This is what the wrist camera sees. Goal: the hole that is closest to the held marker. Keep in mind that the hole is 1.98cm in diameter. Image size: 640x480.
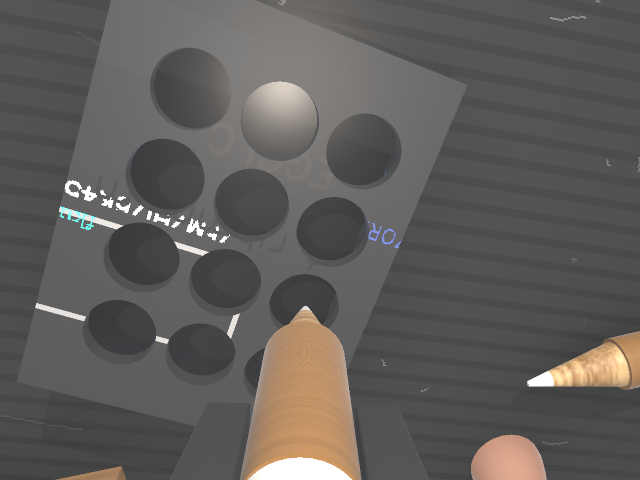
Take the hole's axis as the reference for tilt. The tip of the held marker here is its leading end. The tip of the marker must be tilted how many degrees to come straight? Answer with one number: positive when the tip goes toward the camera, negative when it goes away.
+5°
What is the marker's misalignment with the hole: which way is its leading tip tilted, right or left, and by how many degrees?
Right, 4 degrees
